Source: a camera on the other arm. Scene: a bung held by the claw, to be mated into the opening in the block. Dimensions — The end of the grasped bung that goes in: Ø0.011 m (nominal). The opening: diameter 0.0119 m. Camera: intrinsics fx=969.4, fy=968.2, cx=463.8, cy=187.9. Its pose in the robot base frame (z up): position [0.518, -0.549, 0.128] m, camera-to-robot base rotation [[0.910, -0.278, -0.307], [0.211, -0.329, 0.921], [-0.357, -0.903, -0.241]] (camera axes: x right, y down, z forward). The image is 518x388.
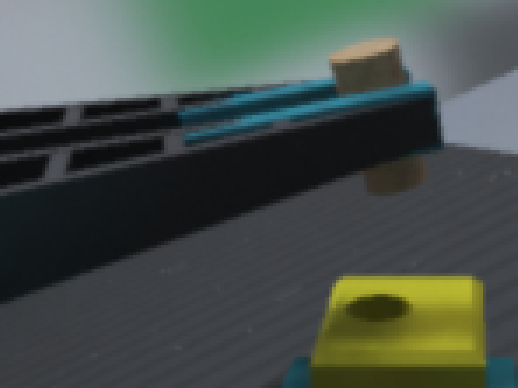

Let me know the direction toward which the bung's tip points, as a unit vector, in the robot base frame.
[-0.17, 0.07, -0.98]
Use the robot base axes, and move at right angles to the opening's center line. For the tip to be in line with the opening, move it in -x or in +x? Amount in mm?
2.9 mm -x
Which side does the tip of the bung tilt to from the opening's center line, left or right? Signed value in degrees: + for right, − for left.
12
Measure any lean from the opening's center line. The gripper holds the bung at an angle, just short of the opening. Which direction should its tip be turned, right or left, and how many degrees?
Left, 12 degrees
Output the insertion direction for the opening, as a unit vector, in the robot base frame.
[-0.35, -0.05, -0.93]
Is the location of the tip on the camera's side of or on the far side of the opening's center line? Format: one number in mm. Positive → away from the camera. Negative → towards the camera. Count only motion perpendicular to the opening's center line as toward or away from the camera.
1.2
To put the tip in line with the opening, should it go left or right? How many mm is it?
3.7 mm left
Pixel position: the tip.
(397, 183)
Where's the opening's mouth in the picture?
(379, 307)
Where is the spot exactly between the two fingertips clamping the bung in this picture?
(422, 104)
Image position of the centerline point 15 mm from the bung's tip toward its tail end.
(376, 100)
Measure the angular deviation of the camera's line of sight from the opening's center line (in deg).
66
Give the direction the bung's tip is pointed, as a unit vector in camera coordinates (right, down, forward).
[0.21, 0.91, 0.35]
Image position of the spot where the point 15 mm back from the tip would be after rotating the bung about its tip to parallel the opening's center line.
(395, 96)
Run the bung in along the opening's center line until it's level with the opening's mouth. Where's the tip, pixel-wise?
(399, 303)
